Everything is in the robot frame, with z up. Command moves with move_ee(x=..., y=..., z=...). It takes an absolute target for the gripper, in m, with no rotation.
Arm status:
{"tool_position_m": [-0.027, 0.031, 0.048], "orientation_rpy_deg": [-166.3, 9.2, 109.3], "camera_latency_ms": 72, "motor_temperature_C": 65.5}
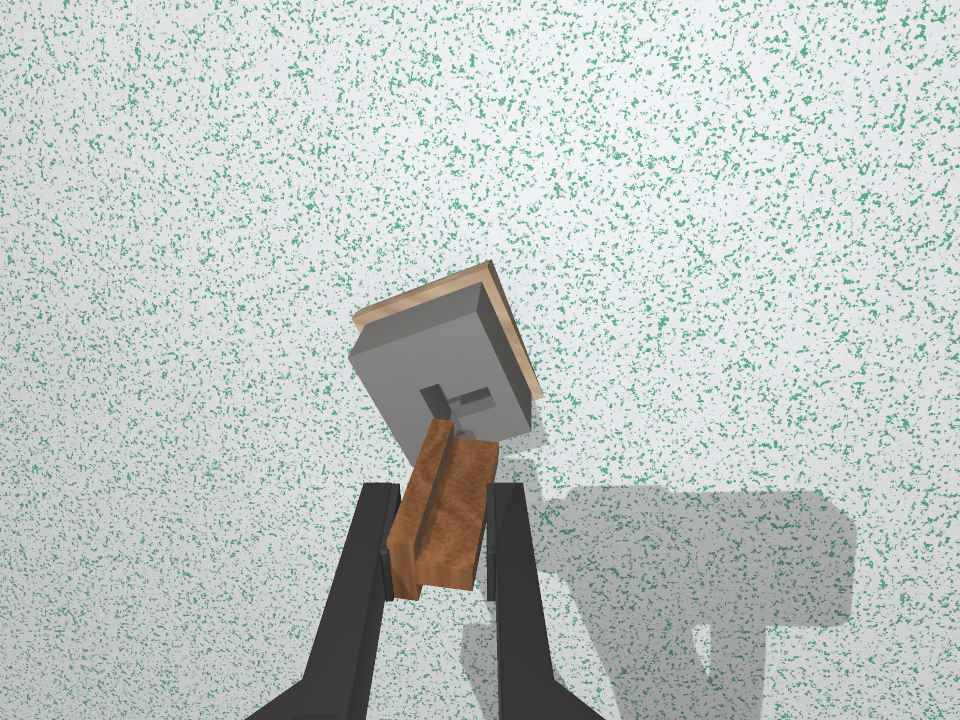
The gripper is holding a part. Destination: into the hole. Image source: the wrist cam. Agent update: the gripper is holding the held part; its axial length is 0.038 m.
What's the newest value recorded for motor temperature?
65.5 C

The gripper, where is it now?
[-0.027, 0.031, 0.048]
